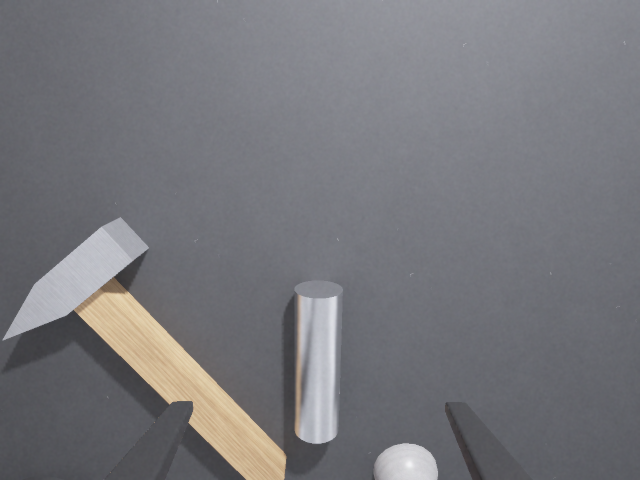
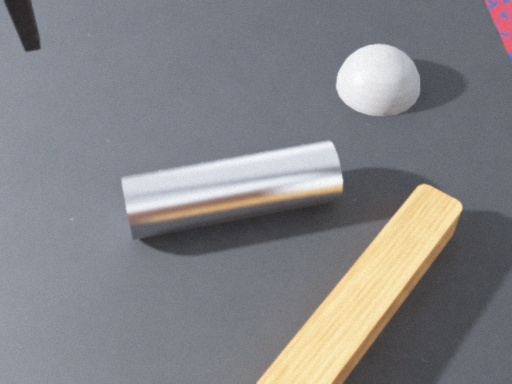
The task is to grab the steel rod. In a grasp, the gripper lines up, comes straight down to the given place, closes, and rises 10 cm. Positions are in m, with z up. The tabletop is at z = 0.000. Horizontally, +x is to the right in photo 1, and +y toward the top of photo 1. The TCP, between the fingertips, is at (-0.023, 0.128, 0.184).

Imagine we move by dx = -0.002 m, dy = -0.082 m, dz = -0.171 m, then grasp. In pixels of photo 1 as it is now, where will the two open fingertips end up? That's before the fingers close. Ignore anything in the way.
(256, 360) and (377, 361)

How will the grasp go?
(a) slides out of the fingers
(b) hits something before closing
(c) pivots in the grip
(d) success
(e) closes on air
d

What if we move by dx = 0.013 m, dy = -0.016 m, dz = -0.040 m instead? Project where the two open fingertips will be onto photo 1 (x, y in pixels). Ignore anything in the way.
(245, 383) and (447, 384)

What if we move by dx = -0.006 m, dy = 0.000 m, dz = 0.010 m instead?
(168, 423) and (435, 423)
